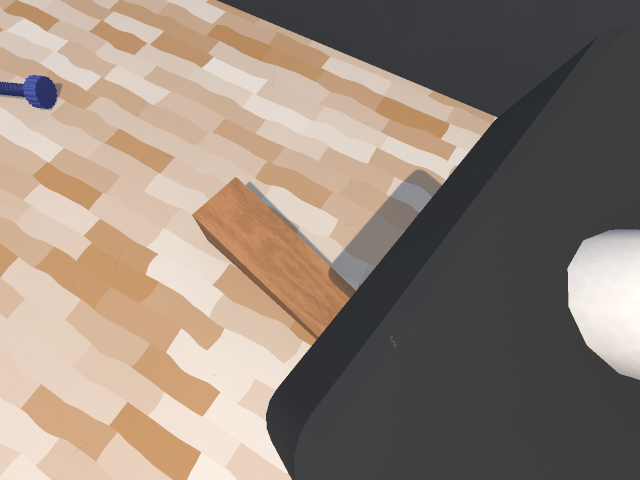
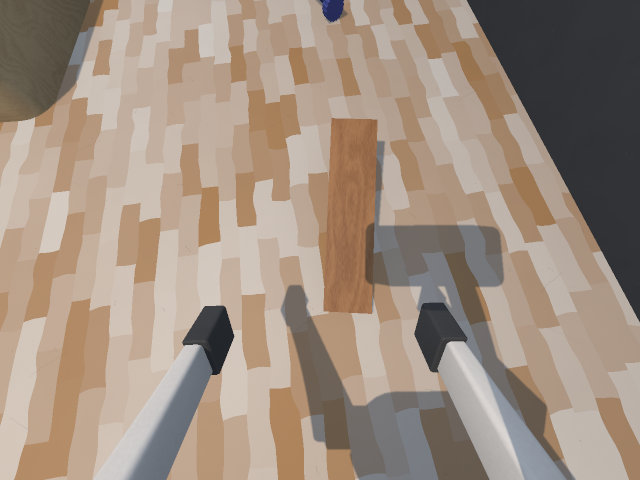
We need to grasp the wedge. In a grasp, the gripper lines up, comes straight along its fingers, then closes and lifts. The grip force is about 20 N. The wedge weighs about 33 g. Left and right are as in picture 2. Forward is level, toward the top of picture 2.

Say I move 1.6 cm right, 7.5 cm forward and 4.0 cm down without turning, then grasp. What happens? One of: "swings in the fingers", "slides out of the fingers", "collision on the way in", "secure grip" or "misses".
secure grip
